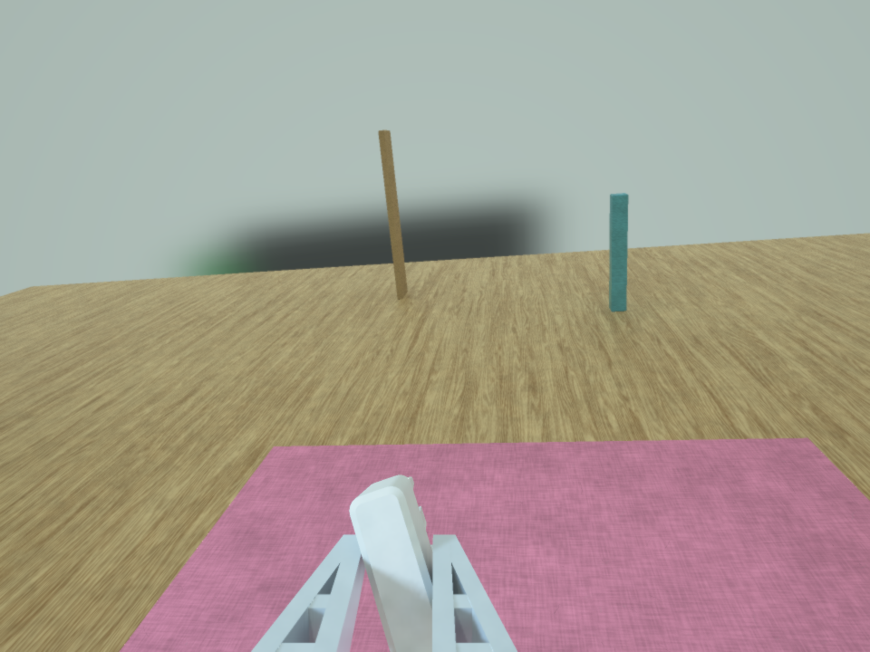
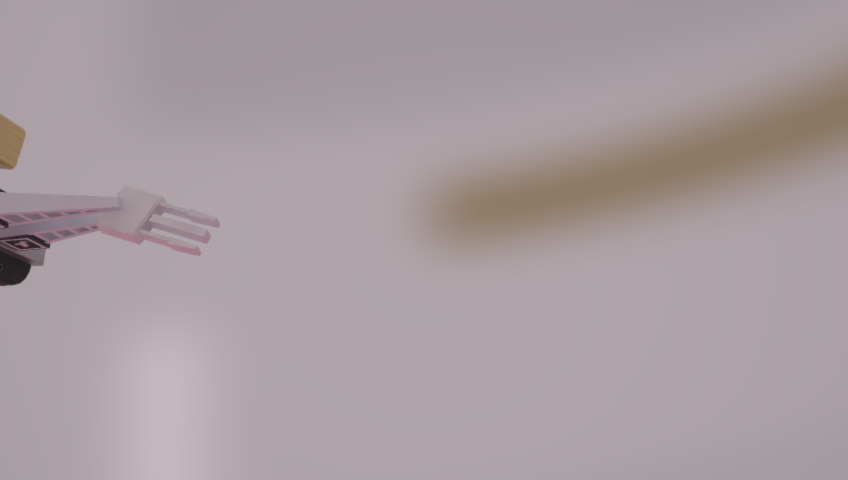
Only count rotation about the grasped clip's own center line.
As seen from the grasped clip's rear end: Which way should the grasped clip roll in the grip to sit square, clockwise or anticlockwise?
clockwise

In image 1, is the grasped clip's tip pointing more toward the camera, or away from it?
away

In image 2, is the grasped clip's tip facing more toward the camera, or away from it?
toward

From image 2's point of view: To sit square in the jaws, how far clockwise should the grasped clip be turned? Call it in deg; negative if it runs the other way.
-18

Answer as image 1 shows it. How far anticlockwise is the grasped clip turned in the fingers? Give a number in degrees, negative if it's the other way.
18

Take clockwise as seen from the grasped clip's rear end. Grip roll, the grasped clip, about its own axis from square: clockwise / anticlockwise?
anticlockwise
